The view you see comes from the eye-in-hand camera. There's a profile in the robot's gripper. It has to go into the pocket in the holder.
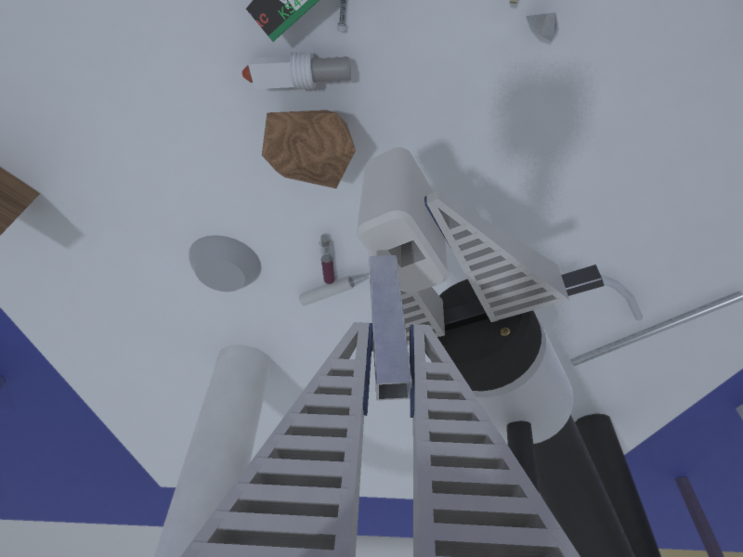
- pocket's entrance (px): (407,254)
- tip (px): (382,265)
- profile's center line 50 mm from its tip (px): (393,389)
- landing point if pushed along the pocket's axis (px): (383,251)

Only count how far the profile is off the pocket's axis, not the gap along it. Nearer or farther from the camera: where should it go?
farther

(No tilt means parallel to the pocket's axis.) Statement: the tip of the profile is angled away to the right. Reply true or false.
false

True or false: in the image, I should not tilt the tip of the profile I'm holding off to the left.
True

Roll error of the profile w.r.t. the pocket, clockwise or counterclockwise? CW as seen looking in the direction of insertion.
clockwise

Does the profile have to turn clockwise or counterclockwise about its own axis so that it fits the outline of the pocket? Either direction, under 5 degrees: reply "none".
counterclockwise

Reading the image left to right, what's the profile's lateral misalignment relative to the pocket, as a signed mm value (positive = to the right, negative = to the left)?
-9 mm

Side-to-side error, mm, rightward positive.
-9 mm

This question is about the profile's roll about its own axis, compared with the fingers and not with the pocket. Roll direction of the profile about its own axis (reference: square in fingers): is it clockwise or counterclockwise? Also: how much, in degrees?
0 degrees

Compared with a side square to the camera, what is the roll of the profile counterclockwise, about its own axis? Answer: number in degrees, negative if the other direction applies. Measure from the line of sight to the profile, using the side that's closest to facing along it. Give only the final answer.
-4
